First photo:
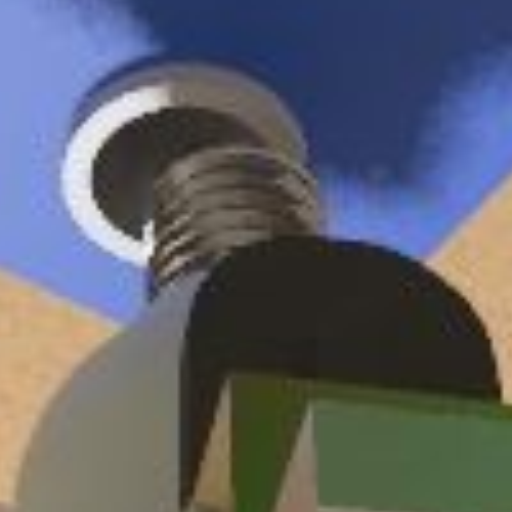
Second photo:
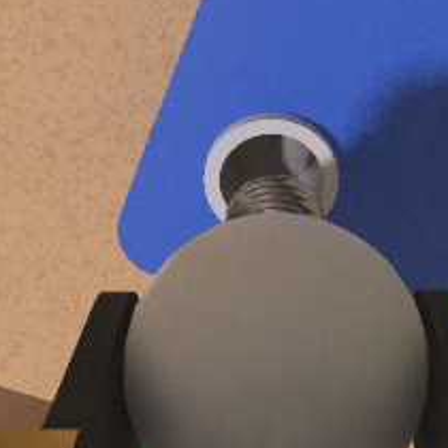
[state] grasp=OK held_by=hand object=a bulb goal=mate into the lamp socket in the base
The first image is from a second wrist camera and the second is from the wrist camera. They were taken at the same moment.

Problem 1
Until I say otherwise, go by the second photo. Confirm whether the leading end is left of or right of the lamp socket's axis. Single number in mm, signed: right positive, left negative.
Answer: 0.5
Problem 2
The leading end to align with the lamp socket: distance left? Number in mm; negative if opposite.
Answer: 0.5
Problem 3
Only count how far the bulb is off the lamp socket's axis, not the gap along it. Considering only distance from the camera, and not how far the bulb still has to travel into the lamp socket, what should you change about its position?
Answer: Move it closer to the camera
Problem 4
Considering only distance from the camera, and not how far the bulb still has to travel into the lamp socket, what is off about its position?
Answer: It is too far from the camera
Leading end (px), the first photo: [236, 208]
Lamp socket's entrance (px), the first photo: [184, 181]
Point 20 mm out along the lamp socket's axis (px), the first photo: [185, 366]
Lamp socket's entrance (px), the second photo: [271, 182]
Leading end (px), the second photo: [275, 217]
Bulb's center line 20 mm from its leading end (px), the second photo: [276, 298]
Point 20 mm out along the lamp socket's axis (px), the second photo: [270, 256]
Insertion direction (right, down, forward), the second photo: [-0.03, -0.44, 0.90]
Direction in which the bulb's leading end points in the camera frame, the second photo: [-0.03, -0.44, 0.90]
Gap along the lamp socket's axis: 3.0 mm
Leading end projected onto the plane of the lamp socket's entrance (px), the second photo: [275, 207]
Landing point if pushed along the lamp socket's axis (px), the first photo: [235, 182]
